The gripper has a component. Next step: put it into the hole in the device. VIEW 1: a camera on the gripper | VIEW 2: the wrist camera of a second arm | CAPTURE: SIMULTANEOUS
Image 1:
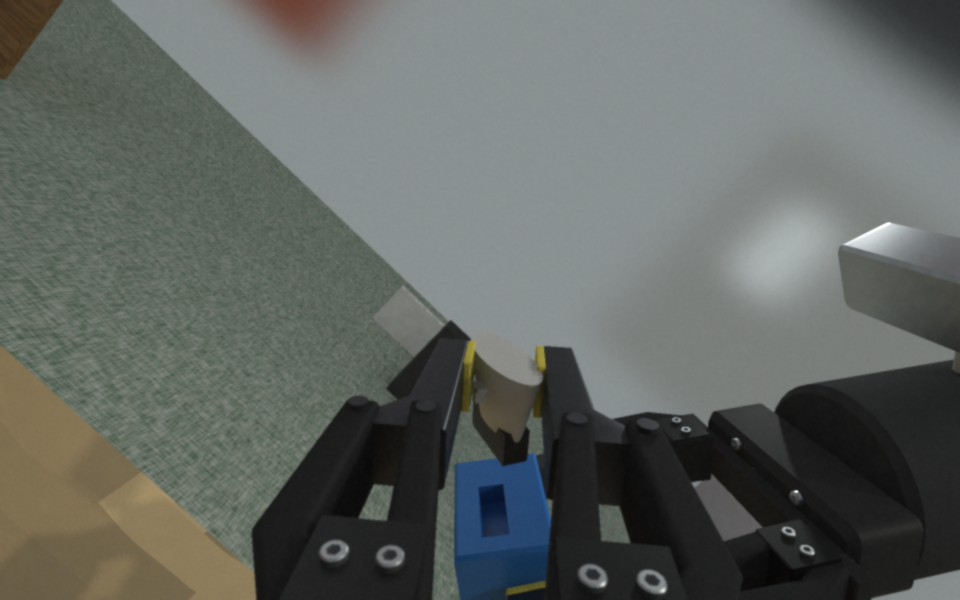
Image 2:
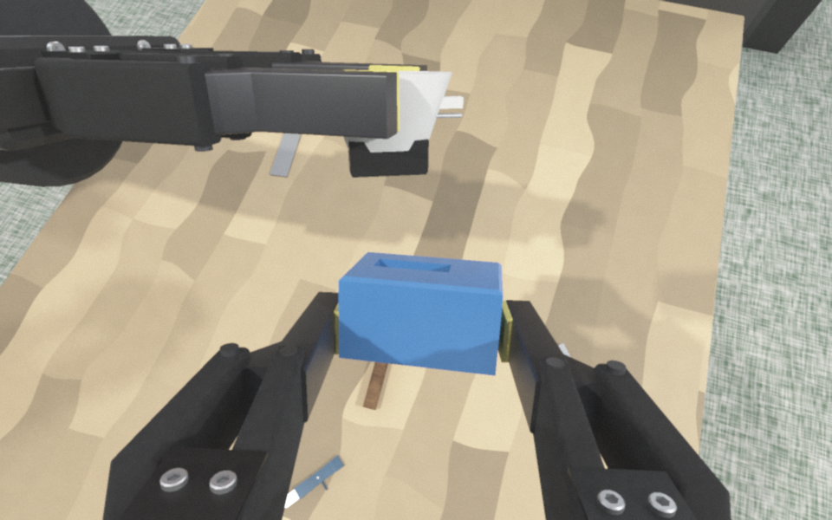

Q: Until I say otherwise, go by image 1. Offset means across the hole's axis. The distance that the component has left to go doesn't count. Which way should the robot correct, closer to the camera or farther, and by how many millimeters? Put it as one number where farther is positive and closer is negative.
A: +8.3 mm

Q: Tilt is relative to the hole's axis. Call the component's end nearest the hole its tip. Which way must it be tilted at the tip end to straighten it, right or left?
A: right

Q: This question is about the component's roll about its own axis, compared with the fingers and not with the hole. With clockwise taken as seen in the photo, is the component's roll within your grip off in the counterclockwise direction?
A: Yes

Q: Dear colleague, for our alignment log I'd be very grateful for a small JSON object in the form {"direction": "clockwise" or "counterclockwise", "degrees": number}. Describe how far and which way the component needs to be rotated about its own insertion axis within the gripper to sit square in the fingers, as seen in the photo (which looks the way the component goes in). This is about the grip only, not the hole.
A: {"direction": "clockwise", "degrees": 26.4}

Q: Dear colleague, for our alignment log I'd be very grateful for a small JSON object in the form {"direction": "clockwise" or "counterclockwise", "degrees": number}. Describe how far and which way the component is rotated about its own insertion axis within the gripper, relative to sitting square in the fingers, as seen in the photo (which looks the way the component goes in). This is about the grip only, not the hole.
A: {"direction": "counterclockwise", "degrees": 26.4}

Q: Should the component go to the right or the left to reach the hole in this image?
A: The left

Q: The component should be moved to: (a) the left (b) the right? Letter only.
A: a

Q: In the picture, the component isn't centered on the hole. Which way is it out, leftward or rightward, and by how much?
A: Rightward, 4.5 mm

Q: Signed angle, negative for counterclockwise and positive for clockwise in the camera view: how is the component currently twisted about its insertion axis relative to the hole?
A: -20.0°

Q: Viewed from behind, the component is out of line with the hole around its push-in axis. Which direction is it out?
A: Counterclockwise
